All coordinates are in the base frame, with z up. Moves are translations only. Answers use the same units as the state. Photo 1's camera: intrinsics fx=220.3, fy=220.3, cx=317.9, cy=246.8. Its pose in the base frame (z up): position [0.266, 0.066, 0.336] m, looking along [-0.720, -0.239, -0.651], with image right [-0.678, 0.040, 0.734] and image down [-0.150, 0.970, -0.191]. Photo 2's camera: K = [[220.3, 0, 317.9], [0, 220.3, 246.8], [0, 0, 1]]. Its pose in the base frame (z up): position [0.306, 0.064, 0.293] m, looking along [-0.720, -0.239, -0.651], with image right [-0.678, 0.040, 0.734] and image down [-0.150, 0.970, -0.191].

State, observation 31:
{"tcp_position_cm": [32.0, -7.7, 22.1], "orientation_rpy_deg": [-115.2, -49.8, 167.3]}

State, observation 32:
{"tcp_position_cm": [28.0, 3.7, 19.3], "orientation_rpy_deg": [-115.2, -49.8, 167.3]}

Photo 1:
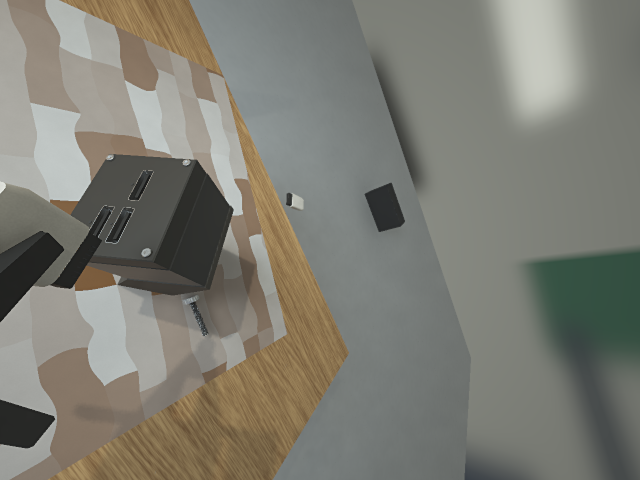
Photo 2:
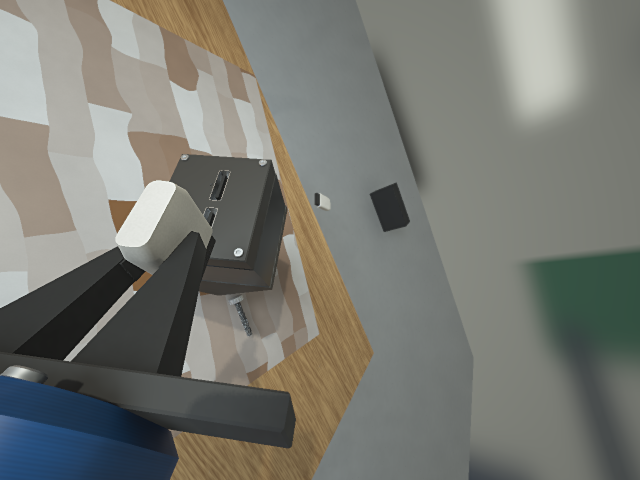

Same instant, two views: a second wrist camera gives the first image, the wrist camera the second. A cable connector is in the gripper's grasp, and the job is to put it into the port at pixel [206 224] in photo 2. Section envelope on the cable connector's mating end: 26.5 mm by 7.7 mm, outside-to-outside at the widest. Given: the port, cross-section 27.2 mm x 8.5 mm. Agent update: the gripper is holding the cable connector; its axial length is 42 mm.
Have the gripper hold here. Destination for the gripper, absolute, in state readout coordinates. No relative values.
[28.0, 3.7, 19.3]

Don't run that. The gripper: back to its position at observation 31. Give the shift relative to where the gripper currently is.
[4.0, -11.4, 2.8]

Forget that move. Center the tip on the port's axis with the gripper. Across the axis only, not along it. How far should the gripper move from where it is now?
[0.7, -3.8, -1.8]
